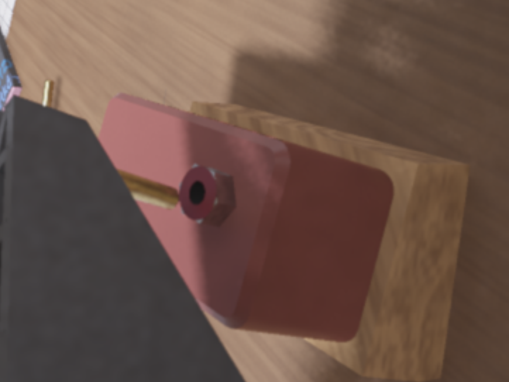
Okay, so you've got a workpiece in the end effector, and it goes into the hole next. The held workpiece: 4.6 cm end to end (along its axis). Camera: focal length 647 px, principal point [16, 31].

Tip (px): [174, 199]
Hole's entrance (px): [197, 192]
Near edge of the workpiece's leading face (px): [179, 200]
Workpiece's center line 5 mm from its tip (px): [151, 191]
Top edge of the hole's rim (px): [199, 180]
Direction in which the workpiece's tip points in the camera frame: [0.89, 0.34, 0.30]
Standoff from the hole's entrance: 3 mm
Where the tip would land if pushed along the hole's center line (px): [186, 202]
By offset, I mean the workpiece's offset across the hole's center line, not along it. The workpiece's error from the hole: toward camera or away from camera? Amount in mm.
Away from camera, 2 mm.
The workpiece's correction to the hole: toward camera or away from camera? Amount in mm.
Toward camera, 2 mm.
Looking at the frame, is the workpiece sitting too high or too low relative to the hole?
Too low
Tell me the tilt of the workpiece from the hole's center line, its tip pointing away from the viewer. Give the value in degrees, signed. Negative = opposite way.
-4
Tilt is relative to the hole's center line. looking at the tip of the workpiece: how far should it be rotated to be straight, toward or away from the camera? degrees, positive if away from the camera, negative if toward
+4°
